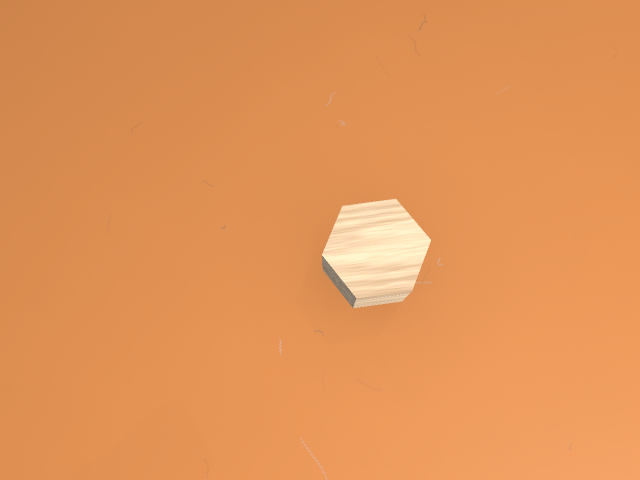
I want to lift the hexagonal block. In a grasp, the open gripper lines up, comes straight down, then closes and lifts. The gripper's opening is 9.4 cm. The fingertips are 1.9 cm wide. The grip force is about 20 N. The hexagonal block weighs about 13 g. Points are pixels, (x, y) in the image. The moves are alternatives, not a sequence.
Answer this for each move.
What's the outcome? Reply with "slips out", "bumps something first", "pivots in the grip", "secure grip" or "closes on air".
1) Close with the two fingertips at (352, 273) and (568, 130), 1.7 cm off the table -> bumps something first
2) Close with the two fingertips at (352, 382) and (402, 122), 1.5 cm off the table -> secure grip
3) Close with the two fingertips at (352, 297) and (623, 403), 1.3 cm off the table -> bumps something first
